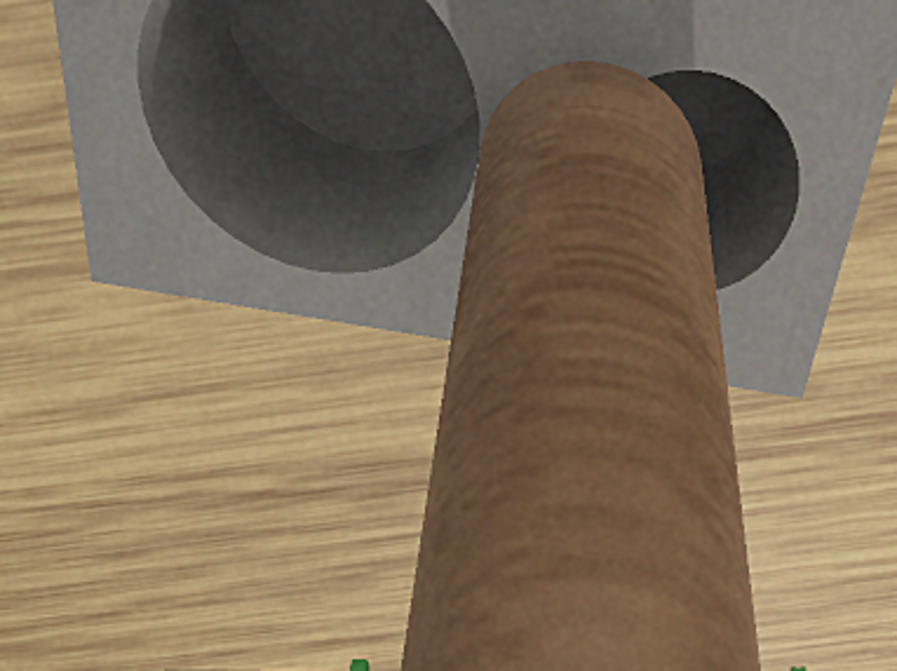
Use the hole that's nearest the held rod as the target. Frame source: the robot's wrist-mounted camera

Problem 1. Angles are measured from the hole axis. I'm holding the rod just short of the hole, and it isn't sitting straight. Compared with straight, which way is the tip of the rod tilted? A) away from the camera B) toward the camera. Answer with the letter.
B

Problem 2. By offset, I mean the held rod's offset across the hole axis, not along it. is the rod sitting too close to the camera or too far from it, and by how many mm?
too close to the camera, 1.7 mm

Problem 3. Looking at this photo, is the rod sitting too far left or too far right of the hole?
It's sitting too far left.

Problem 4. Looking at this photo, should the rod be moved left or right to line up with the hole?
It should be moved right.
